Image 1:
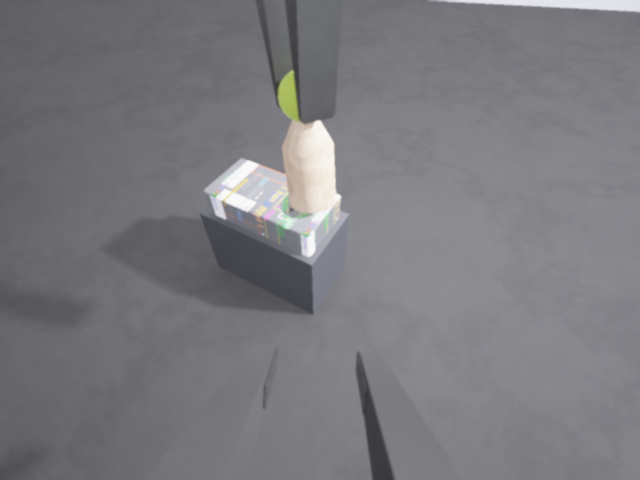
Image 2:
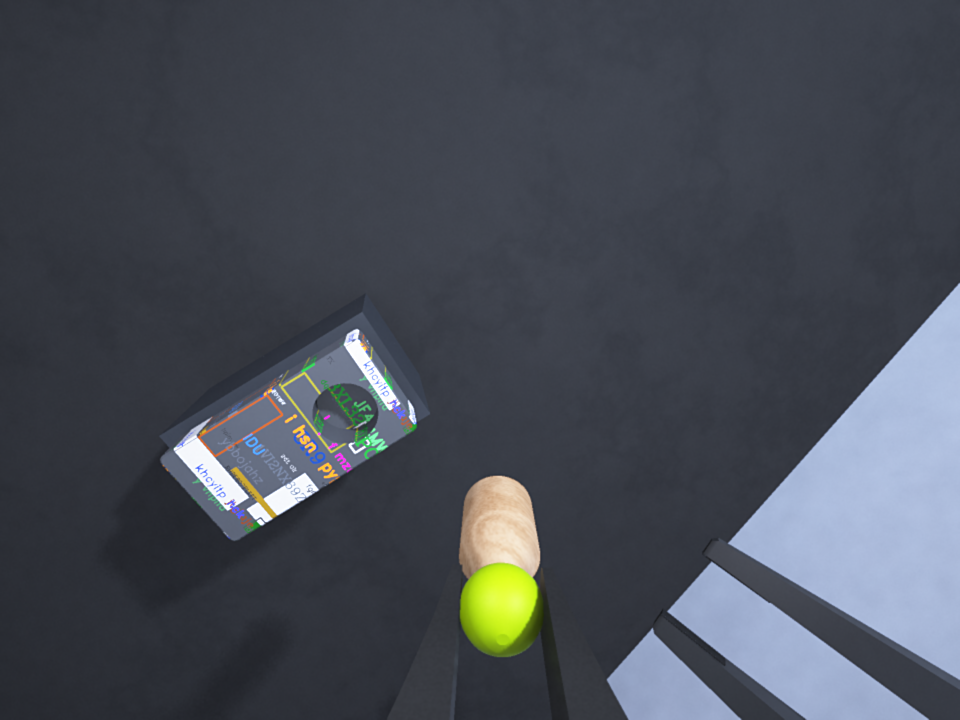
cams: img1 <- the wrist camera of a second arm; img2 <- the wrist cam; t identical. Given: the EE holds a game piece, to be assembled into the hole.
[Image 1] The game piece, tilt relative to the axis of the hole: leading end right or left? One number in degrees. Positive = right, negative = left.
3.0
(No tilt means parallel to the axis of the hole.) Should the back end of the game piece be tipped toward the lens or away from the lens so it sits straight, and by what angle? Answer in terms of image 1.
Toward the lens, 11.6°
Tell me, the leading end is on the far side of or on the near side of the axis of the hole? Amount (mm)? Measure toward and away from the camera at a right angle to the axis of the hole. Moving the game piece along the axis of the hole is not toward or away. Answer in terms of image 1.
50.7 mm to the near side
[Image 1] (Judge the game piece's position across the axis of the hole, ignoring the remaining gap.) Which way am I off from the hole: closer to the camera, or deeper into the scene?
Closer to the camera.
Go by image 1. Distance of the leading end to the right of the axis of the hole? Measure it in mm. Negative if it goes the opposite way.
7.6
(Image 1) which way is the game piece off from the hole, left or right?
right
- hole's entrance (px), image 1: [298, 205]
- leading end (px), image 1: [312, 201]
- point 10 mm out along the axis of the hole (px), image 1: [298, 194]
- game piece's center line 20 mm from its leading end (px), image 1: [309, 161]
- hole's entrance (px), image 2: [345, 413]
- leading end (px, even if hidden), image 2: [497, 506]
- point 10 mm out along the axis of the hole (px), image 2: [344, 423]
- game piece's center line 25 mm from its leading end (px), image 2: [499, 552]
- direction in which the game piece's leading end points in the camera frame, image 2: [0.01, -0.20, 0.98]
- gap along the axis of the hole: 50.8 mm
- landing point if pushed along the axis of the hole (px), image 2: [470, 442]
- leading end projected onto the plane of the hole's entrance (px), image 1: [314, 266]
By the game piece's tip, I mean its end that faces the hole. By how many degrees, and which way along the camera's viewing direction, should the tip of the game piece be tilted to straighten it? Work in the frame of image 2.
3.9° toward the camera
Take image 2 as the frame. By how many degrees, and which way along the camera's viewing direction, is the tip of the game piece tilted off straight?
3.9° away from the camera
